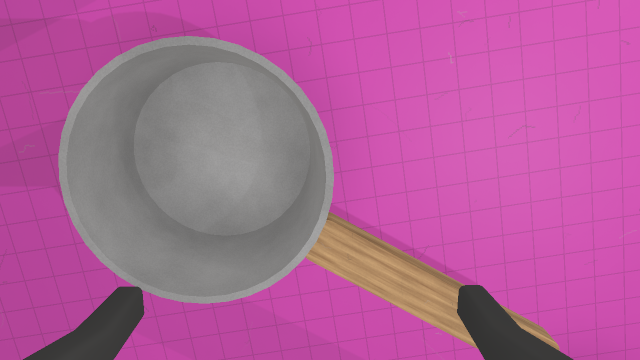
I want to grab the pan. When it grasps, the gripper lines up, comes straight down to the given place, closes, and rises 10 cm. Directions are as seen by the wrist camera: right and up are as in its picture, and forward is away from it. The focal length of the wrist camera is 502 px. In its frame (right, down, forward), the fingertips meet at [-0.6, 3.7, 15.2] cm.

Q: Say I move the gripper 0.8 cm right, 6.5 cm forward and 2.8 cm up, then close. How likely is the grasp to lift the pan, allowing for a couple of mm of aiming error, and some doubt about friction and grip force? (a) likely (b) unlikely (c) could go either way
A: b

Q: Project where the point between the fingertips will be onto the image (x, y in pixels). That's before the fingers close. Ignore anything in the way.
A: [326, 201]

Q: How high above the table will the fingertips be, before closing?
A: 7.7 cm

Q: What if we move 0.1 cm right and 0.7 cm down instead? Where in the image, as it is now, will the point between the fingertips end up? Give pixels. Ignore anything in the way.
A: [304, 325]

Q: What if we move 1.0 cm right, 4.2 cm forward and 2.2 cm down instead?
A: [330, 332]

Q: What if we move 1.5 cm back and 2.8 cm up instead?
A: [299, 211]

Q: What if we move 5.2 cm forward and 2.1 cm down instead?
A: [306, 321]

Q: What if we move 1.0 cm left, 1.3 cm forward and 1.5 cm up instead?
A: [272, 246]

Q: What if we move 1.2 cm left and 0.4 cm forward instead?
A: [263, 298]

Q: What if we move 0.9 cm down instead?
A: [301, 330]

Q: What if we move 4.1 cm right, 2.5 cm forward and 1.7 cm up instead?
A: [421, 235]
